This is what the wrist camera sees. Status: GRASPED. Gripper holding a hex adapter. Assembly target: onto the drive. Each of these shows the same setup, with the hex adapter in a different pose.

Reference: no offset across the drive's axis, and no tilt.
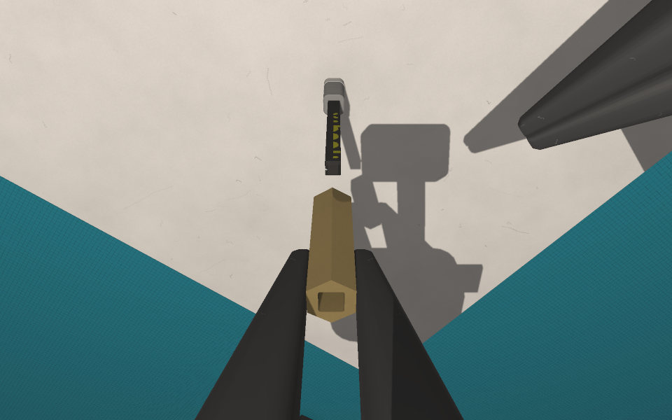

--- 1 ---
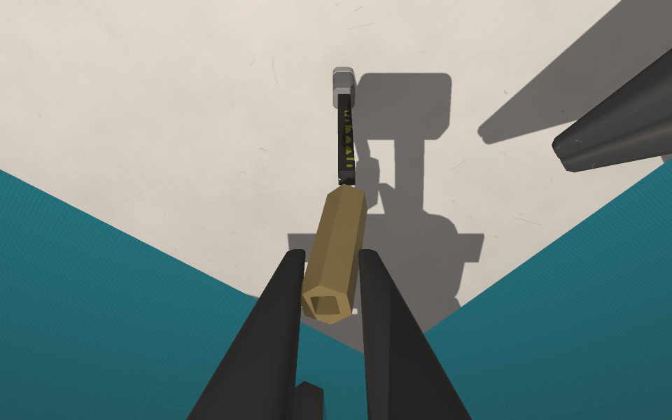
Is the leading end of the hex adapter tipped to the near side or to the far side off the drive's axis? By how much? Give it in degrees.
0.6° to the far side

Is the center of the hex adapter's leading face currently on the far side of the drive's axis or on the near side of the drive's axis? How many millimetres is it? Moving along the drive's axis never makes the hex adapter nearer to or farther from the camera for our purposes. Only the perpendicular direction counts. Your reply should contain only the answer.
1.9 mm to the near side

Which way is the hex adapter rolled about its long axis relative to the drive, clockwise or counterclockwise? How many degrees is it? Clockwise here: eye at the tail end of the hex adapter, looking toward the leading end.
11.2° counterclockwise

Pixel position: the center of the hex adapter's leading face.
(347, 201)

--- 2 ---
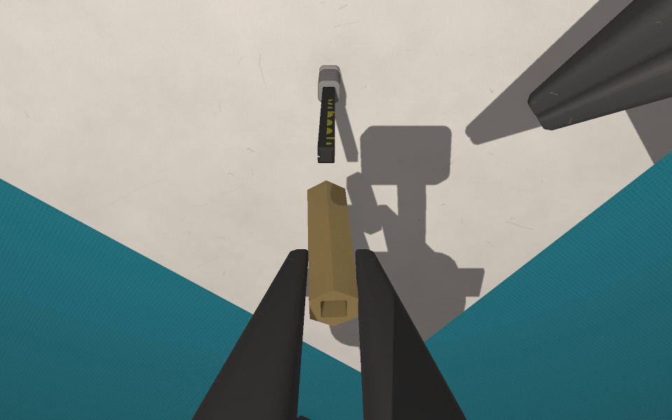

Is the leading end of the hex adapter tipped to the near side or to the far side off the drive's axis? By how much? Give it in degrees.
7.1° to the near side

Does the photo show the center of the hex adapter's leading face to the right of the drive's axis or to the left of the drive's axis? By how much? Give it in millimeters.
0.7 mm right

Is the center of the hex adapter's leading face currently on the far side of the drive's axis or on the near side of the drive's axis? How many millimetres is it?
6.4 mm to the far side

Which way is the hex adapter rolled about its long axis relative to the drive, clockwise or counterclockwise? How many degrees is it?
0.0°

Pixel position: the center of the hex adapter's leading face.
(326, 197)

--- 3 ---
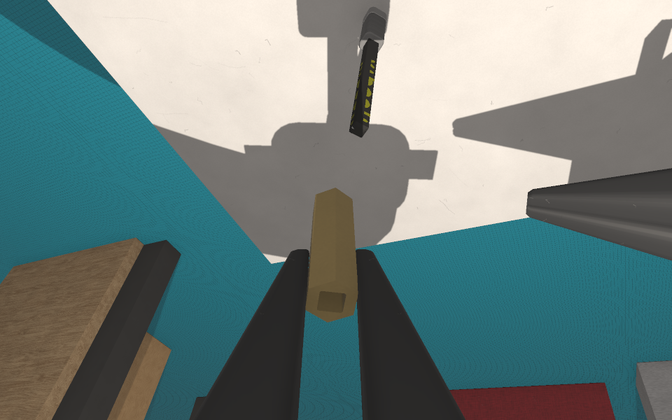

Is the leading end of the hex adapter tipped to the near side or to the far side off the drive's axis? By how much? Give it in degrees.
15.8° to the far side

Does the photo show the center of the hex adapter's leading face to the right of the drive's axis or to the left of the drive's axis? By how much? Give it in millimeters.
5.2 mm left

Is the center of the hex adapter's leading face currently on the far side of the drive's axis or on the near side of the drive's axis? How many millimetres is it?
3.4 mm to the near side

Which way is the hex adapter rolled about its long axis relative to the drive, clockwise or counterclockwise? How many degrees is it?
20.0° counterclockwise

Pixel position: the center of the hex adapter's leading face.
(332, 205)

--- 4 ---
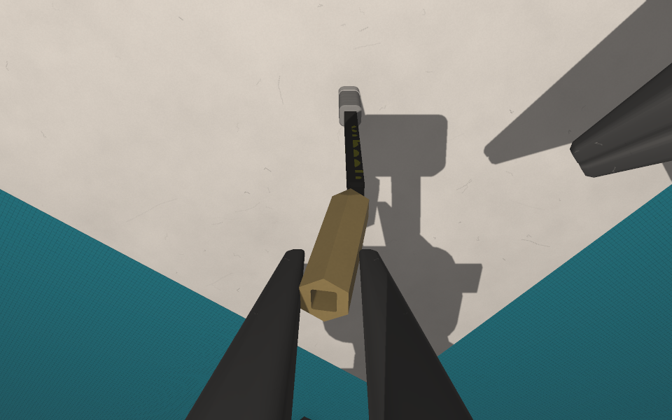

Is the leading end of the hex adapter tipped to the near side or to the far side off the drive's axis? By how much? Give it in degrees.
1.5° to the far side

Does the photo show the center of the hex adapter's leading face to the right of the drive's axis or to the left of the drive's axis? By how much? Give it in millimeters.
2.2 mm left

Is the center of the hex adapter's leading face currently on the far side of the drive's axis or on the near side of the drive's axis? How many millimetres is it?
0.5 mm to the near side

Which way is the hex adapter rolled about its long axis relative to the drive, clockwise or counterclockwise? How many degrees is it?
0.0°

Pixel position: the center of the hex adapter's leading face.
(350, 206)

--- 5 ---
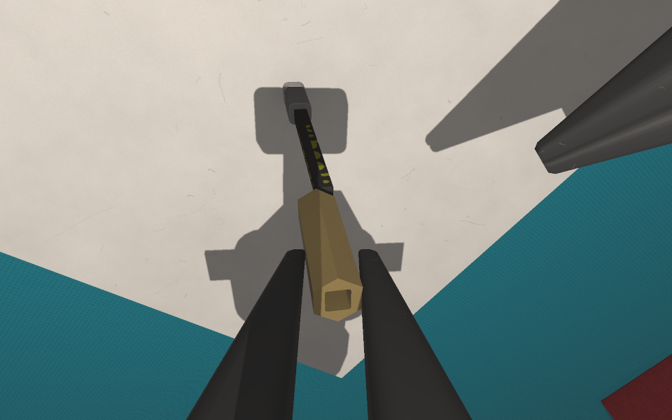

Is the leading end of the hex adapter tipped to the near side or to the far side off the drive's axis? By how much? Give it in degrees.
3.8° to the far side

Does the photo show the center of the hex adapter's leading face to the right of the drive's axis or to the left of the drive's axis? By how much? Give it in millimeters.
4.0 mm left

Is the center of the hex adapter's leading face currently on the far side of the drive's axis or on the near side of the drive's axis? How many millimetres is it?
2.6 mm to the near side

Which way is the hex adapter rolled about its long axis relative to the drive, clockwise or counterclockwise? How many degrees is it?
1.6° counterclockwise

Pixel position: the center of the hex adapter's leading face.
(316, 206)

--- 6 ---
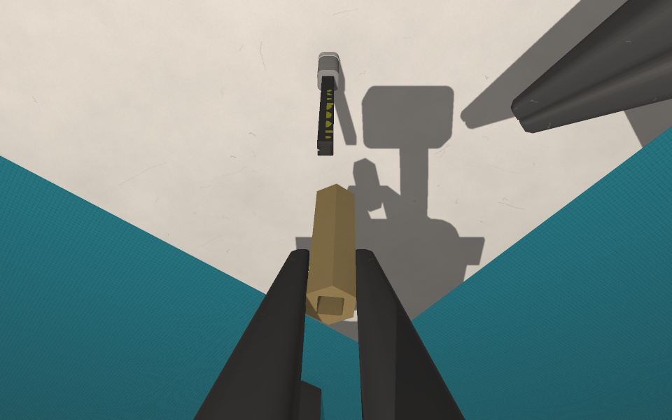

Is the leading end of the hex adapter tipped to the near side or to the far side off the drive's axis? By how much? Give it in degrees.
0.0°

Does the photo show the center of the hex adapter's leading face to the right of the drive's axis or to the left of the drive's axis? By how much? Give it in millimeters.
3.9 mm right

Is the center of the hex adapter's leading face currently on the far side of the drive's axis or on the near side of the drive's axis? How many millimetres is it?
3.4 mm to the far side

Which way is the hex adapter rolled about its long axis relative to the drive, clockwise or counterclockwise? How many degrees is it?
4.7° clockwise

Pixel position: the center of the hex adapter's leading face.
(334, 201)

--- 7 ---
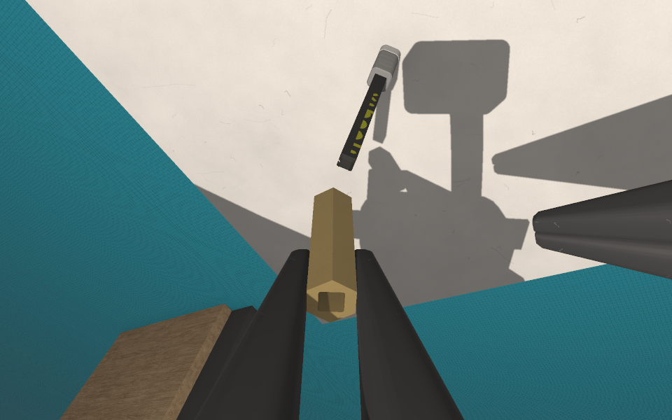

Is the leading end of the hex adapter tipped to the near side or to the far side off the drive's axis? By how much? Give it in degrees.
12.4° to the far side

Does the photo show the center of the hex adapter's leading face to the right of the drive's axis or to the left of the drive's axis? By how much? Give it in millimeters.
1.1 mm right

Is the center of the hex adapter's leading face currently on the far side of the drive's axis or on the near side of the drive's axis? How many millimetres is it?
0.3 mm to the far side

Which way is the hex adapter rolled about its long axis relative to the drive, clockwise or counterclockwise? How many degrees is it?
16.2° counterclockwise

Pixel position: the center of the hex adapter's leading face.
(332, 205)
